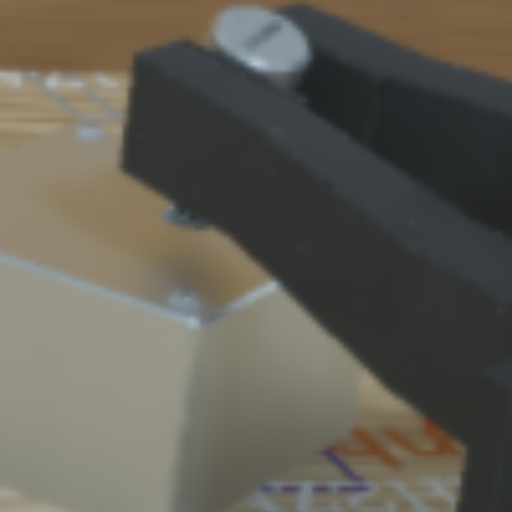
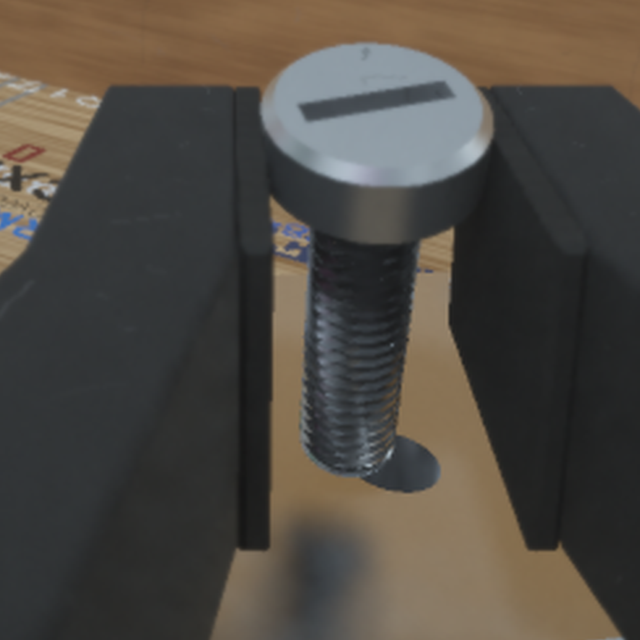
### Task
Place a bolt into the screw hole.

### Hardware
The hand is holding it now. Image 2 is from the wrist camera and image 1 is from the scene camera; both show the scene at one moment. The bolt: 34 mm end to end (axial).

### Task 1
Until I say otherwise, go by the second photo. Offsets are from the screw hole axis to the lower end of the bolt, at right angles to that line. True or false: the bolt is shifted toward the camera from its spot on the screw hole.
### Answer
True

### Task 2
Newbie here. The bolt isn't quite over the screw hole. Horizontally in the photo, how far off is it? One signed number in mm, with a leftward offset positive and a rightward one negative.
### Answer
+4.0 mm

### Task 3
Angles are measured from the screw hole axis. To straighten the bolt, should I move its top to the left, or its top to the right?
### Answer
Top to the right

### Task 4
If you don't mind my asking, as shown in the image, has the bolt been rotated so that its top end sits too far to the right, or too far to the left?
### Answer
Its top end sits 2° too far to the left.

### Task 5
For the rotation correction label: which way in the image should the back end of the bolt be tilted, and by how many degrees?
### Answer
Right, 2°

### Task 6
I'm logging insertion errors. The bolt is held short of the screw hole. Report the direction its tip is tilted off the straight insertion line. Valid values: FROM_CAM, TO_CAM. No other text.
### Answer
FROM_CAM
